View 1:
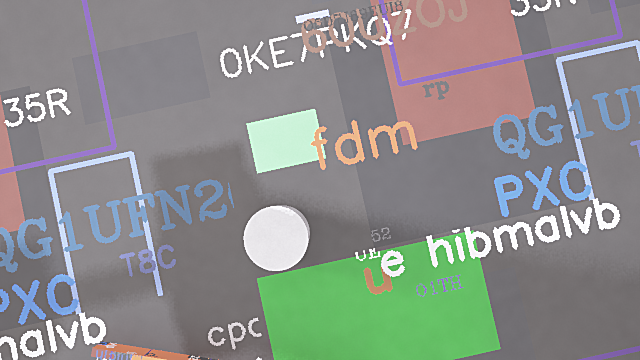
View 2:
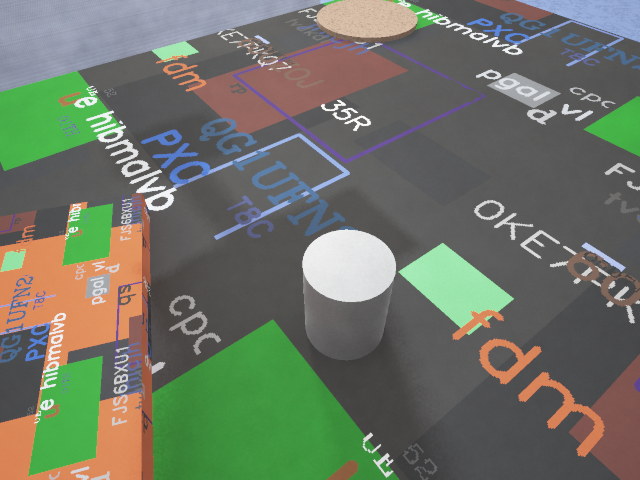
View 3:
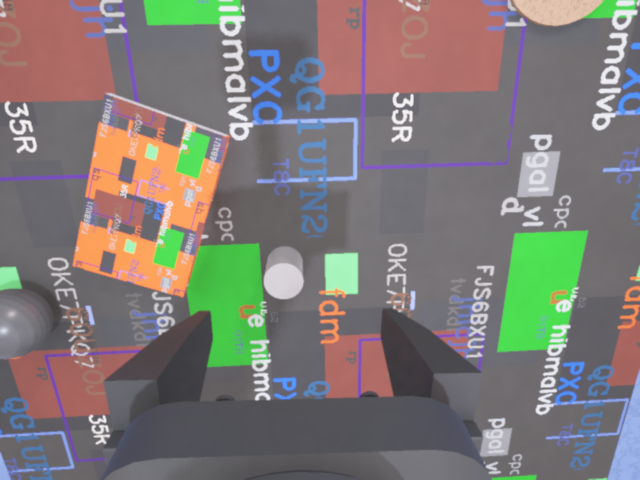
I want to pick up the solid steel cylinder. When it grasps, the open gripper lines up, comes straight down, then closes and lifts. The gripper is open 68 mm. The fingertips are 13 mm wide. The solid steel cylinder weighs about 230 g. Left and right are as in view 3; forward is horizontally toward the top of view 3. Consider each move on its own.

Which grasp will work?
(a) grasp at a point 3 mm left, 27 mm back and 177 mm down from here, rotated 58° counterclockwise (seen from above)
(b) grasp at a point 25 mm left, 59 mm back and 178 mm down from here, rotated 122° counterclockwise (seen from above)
(b)
